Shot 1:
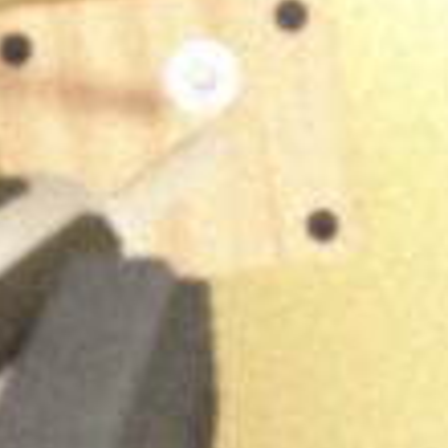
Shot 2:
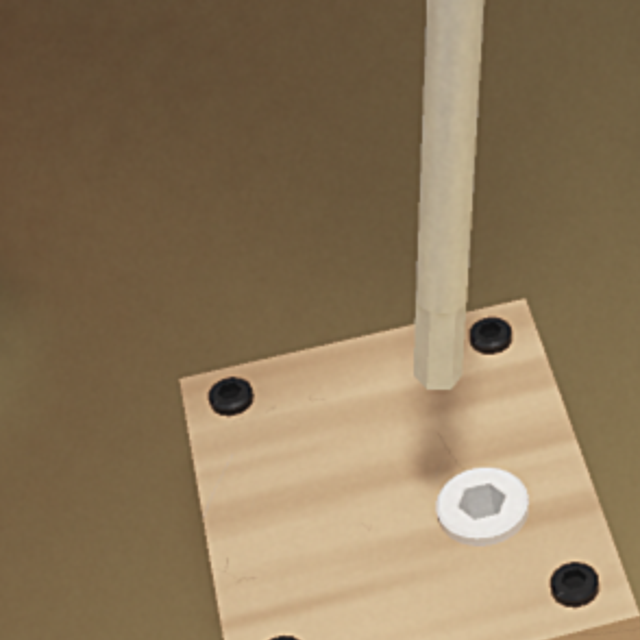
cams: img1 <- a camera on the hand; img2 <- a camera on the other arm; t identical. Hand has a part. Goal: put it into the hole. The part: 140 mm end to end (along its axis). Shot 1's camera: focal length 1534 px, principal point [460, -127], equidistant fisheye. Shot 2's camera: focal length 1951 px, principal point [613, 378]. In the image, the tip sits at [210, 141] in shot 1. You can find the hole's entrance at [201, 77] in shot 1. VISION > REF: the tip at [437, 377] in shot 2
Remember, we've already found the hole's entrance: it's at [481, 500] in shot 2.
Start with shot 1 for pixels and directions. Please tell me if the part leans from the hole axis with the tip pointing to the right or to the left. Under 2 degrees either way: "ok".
Right
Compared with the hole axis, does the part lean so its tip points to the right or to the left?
Right
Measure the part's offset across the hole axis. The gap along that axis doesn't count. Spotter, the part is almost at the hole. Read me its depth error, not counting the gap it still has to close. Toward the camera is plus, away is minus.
-1.3 mm
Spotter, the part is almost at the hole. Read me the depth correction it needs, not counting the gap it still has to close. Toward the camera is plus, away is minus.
+1.3 mm
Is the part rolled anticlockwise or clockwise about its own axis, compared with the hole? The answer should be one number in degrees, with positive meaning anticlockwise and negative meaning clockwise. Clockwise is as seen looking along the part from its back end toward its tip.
-7
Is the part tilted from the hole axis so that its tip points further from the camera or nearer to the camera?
Further
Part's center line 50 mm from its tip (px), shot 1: [123, 213]
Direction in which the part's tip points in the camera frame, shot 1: [0.00, 0.04, 1.00]
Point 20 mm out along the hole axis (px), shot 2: [460, 371]
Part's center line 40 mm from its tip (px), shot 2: [454, 21]
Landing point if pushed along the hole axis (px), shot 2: [463, 524]
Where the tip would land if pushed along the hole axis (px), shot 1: [223, 93]
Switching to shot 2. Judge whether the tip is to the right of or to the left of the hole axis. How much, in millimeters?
Left, 2.4 mm
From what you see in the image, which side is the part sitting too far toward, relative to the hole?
The left
